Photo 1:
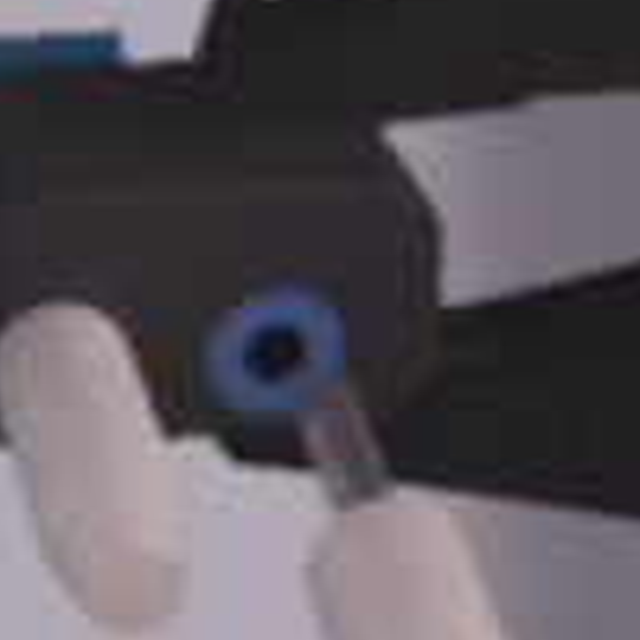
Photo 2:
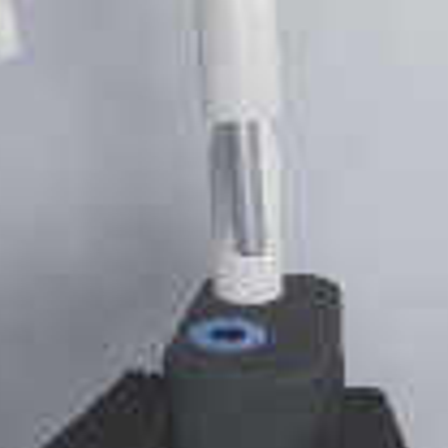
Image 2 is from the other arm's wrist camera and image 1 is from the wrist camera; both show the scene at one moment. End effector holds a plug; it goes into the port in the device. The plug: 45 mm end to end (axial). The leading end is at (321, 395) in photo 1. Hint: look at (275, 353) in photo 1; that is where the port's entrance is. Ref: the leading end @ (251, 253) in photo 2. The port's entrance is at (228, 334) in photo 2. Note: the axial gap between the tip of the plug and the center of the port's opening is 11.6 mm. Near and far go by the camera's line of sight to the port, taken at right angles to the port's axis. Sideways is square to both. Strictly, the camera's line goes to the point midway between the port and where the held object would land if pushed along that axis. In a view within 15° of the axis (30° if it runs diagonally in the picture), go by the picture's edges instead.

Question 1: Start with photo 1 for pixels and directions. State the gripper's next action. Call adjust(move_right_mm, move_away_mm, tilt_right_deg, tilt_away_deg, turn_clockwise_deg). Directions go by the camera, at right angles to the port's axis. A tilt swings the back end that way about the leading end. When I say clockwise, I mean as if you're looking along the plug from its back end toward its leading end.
adjust(-1.5, 3.1, 4, -1, 0)
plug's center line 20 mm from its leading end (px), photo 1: (391, 583)
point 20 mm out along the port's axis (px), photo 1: (352, 509)
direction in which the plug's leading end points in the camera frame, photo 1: [-0.08, -0.54, 0.84]
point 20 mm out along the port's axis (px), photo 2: (221, 189)
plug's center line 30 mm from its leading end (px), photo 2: (235, 18)
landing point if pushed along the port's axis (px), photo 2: (255, 336)
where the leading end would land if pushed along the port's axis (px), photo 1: (277, 309)

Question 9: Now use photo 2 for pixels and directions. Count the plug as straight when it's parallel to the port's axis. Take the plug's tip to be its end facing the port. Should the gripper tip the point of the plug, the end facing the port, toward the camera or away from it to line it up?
Away from it

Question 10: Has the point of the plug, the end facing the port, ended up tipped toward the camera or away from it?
Toward the camera
